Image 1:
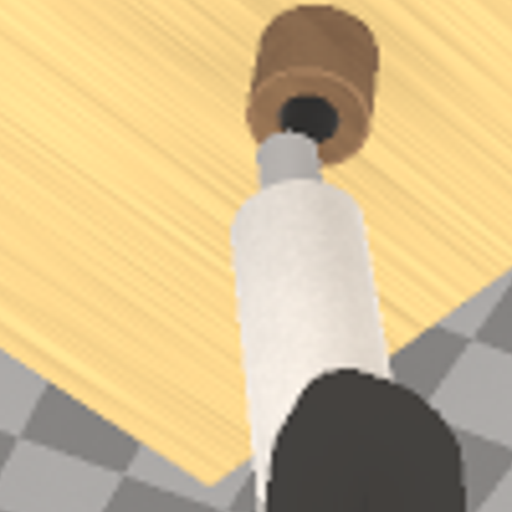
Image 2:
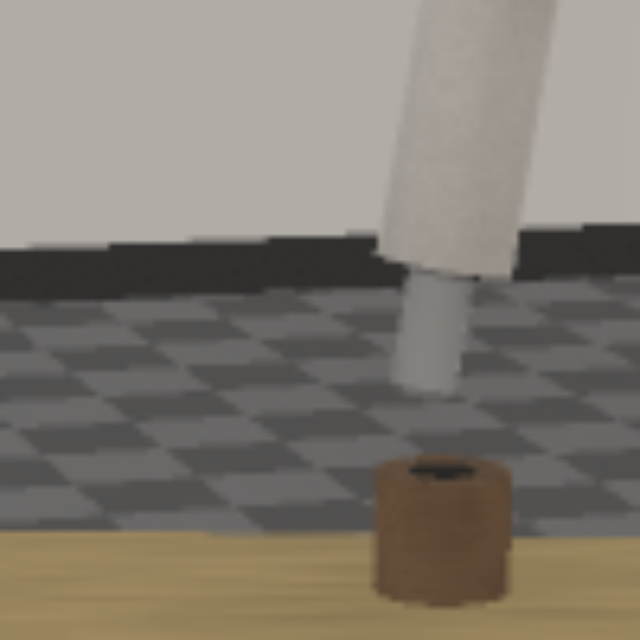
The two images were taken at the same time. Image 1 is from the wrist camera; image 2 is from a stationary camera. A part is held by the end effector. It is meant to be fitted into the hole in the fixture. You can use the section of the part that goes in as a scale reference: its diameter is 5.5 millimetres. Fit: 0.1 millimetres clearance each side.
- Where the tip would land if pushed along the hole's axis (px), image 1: [293, 106]

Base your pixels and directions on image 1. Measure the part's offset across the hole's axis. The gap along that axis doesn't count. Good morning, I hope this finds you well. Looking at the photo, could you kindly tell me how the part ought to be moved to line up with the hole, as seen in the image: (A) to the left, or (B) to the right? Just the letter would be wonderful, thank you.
B

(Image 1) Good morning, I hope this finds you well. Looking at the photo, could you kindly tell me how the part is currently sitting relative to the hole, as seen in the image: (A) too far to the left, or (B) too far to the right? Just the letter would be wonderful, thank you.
A
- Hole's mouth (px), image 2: [443, 471]
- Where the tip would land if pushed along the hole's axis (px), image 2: [420, 470]
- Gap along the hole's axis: 6.5 mm
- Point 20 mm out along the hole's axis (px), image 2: [447, 236]
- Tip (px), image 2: [421, 395]
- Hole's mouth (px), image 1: [308, 119]

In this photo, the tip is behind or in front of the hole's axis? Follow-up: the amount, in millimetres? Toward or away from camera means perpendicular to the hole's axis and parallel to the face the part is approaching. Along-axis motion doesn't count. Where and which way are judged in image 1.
1.1 mm in front

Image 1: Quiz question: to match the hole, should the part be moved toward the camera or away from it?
Away from it

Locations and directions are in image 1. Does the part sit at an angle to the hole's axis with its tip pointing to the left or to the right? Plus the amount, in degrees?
11 deg left
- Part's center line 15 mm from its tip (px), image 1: [302, 262]
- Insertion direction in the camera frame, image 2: [-0.03, 0.96, 0.29]
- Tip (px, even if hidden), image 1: [286, 149]
